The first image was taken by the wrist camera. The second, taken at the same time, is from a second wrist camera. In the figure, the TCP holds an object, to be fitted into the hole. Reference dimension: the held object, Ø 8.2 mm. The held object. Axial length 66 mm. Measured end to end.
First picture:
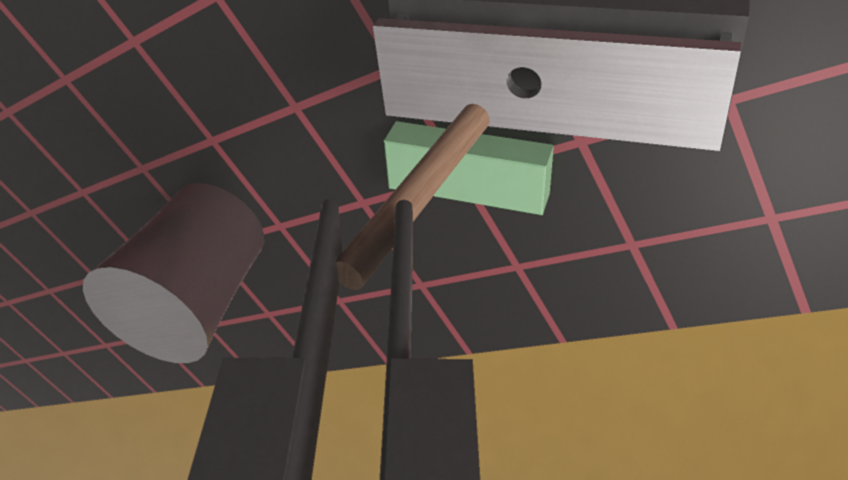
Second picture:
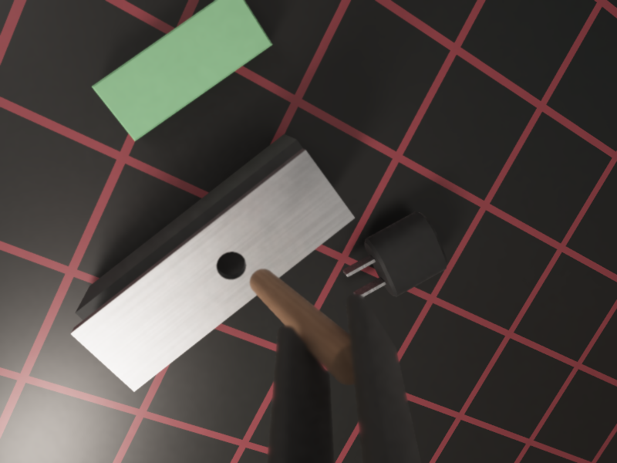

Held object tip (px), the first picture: [476, 116]
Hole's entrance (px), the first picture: [523, 83]
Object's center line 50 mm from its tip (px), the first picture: [384, 229]
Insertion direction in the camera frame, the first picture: [0.31, -0.66, 0.68]
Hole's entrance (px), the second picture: [231, 265]
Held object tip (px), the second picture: [262, 281]
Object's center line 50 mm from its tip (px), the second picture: [320, 335]
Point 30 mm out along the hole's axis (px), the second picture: [238, 298]
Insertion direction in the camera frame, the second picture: [-0.22, -0.26, 0.94]
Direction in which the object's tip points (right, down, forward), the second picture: [-0.35, -0.15, 0.93]
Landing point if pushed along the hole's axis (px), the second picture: [253, 257]
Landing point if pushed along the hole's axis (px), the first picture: [497, 72]

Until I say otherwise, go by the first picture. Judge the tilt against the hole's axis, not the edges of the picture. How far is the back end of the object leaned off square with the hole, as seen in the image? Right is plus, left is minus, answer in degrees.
-9°

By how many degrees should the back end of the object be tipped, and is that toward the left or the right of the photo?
9°, toward the right.

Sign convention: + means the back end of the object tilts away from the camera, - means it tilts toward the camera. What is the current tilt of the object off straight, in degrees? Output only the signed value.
+4

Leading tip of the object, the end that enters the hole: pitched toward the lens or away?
Toward the lens
